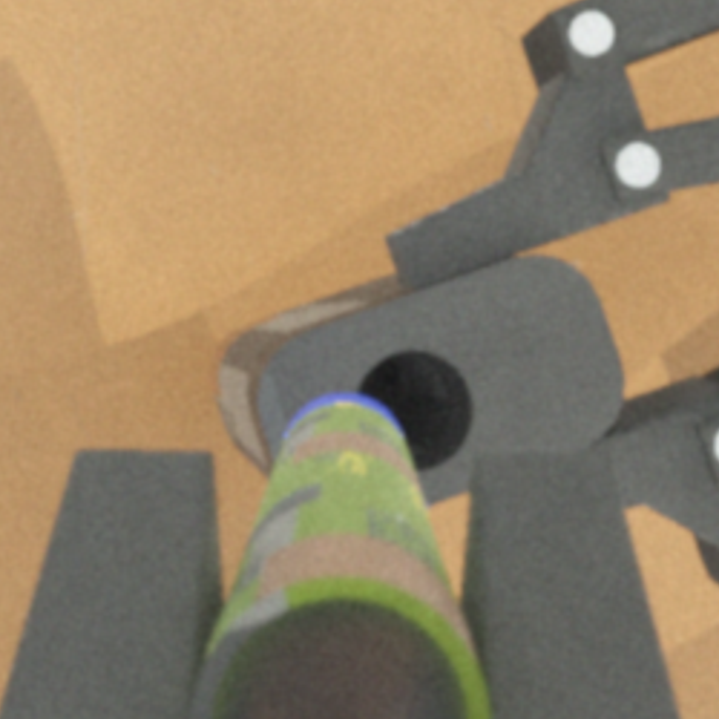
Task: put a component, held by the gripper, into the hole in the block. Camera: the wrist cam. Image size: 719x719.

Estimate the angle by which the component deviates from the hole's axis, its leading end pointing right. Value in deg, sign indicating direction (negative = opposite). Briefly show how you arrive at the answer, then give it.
Leading end at (343,454)
50 mm back along its center line: (342,531)
If it were straight, that would be at (439,511)
The difference has a component of 95.8 px left
At about 14.19 px/mm, that's 95.8 / 14.19 = 6.8 mm
Its back end leans asin(6.8 / 50) = 8° that way, so its leading end points right
Answer: +8
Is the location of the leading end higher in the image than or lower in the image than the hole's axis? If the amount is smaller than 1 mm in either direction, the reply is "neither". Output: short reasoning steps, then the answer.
Leading end at (343,454), hole at (413,410)
Gap along the axis ≈ 11.5 mm
Pushed straight in, it lands at (328,445)
Its miss has a component of 34.0 px down in the image
Scale that way ≈ 9.68 px/mm
Offset = 34.0 / 9.68 = 3.5 mm
Answer: lower
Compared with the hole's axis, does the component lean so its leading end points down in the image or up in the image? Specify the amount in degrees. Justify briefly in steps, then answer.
Leading end at (343,454)
50 mm back along its center line: (342,531)
If it were straight, that would be at (439,511)
The difference has a component of 19.6 px down in the image
At about 14.62 px/mm, that's 19.6 / 14.62 = 1.3 mm
Its back end leans asin(1.3 / 50) = 1° that way, so its leading end points up in the image
Answer: up, 1°
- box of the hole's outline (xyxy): [353, 350, 472, 472]
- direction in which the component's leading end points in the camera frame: [-0.02, 0.07, 1.00]
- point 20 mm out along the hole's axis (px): (450,422)
